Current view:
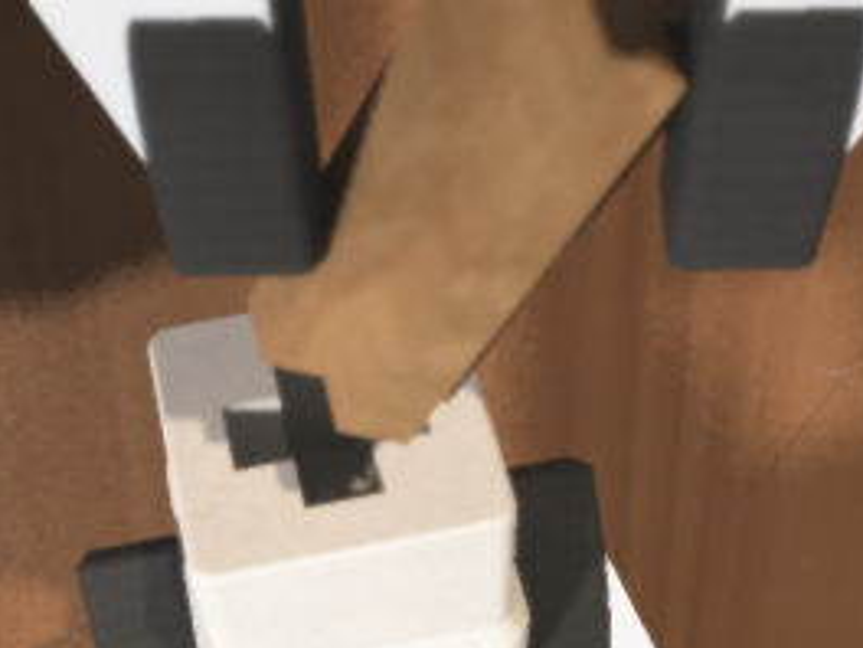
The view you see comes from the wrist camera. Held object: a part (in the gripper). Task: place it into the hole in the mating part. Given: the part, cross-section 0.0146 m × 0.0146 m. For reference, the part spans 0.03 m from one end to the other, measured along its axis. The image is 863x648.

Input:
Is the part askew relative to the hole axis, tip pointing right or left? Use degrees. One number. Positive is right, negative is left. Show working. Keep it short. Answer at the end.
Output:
Tip at (349, 356)
20 mm back along its center line: (506, 125)
If it were straight, that would be at (322, 107)
The difference has a component of 184.8 px right
At about 17.5 px/mm, that's 184.8 / 17.5 = 10.6 mm
Its back end leans asin(10.6 / 20) = 32° that way, so its tip points left
=> -32
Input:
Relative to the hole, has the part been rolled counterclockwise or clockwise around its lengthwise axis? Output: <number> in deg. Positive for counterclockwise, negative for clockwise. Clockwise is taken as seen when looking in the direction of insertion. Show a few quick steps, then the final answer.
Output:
Across its tip, its midline runs from (252, 334) to (438, 376)
Matched to the hole, that would run from (252, 333) to (438, 376)
So it's rolled about 0°
=> 0
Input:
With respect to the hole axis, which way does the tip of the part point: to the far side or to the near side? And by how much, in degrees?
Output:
2° to the near side
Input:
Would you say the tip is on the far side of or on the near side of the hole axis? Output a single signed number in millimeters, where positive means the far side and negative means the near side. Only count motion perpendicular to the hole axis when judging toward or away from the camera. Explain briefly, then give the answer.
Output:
Tip at (349, 356), hole at (325, 420)
Gap along the axis ≈ 11.2 mm
Pushed straight in, it lands at (360, 458)
Its miss has a component of 41.8 px to the near side
Scale that way ≈ 10.57 px/mm
Offset = 41.8 / 10.57 = 4.0 mm
=> -4.0
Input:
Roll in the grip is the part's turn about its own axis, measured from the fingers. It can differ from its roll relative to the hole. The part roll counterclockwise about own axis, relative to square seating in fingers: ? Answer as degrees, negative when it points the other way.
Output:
15
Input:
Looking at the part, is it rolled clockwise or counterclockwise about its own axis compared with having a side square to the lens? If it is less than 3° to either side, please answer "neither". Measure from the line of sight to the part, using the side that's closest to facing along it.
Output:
Counterclockwise
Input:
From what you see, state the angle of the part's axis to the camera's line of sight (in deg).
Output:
53
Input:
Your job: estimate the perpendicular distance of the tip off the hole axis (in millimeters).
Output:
4.6
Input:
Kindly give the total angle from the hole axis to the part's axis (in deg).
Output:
32
